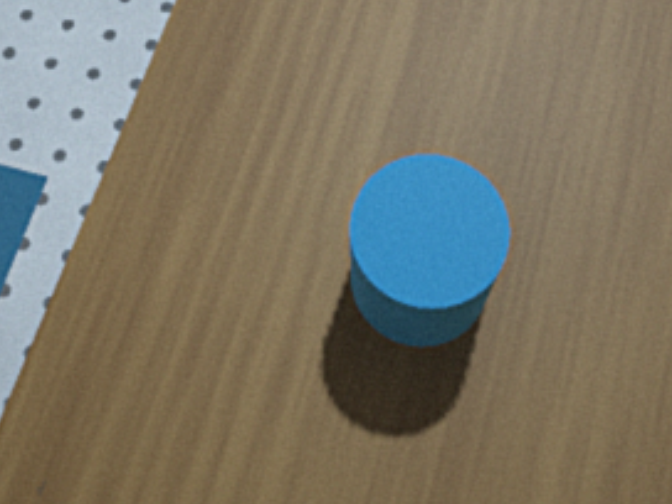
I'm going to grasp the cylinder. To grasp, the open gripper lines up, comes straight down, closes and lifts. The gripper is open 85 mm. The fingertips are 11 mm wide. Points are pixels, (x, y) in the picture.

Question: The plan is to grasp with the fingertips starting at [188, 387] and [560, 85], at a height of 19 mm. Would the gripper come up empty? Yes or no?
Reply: No
